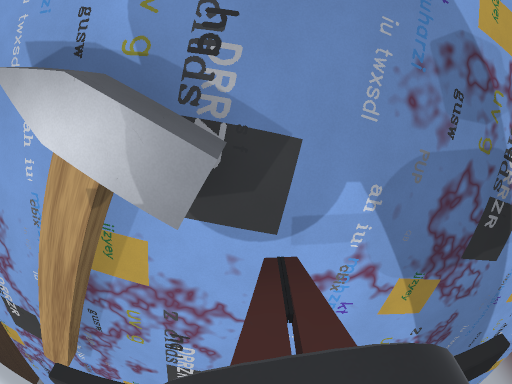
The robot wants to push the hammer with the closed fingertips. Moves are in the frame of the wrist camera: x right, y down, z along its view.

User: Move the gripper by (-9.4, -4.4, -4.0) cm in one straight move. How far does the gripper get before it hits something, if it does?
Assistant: About 4.2 cm

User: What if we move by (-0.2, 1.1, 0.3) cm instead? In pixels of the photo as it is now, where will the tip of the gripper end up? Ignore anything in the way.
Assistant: (273, 283)
